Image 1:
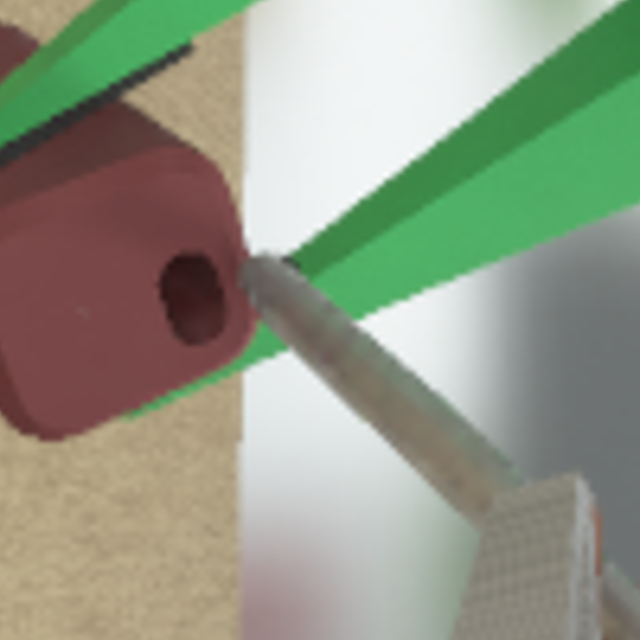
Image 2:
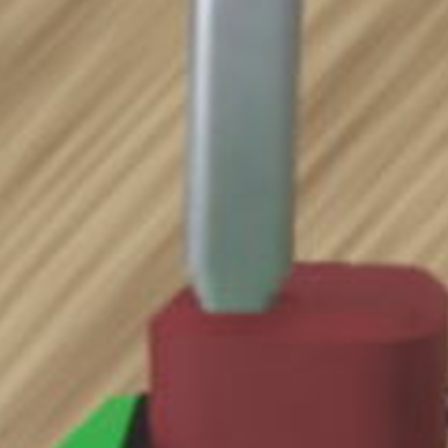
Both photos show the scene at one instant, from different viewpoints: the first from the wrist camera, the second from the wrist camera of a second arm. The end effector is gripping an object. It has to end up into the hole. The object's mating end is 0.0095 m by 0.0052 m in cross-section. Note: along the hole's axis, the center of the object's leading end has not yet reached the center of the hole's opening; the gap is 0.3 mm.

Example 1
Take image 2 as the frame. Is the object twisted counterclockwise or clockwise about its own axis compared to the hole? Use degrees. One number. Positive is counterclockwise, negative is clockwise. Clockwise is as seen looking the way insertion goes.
14
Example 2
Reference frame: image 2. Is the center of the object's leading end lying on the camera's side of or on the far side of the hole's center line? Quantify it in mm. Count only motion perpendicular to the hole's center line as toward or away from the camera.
camera's side, 6.9 mm
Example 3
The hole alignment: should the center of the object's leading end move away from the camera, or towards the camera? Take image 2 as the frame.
away
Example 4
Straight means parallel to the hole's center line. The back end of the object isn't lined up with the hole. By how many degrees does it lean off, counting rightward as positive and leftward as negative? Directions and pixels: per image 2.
+2°
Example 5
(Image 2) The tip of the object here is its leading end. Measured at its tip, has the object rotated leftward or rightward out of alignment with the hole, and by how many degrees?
Leftward, 2°
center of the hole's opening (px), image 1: (193, 298)
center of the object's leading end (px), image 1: (260, 278)
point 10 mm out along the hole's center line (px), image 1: (231, 332)
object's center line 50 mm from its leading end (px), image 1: (470, 473)
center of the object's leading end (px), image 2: (236, 309)
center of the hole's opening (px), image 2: (261, 297)
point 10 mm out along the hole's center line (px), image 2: (260, 185)
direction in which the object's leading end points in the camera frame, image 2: [-0.04, 0.98, 0.21]
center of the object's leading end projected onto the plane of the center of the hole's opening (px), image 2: (236, 313)
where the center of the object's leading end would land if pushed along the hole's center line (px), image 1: (259, 278)
